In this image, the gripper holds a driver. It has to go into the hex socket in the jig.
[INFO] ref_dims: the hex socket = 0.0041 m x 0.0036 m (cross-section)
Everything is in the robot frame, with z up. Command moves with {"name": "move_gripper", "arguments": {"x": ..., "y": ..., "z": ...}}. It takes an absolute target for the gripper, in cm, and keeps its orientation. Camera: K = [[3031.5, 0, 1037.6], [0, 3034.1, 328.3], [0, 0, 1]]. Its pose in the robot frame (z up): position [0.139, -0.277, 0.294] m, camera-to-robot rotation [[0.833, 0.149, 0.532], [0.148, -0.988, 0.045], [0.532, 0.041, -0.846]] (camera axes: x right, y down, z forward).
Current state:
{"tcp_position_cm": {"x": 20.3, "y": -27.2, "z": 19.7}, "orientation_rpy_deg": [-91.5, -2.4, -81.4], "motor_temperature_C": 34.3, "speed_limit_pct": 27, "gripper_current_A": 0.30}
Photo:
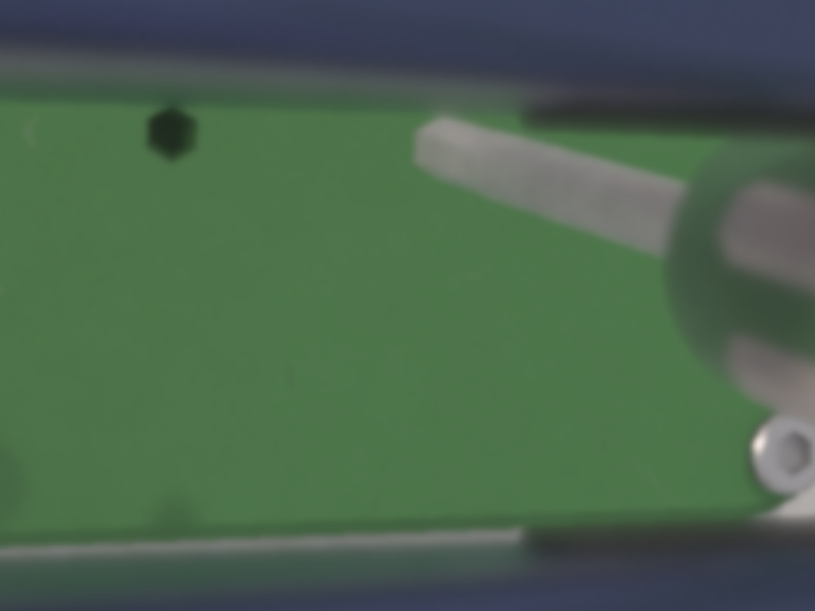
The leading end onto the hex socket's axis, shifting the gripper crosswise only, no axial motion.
{"name": "move_gripper", "arguments": {"x": 19.9, "y": -27.1, "z": 19.7}}

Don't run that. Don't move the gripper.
{"name": "move_gripper", "arguments": {"x": 20.3, "y": -27.2, "z": 19.7}}
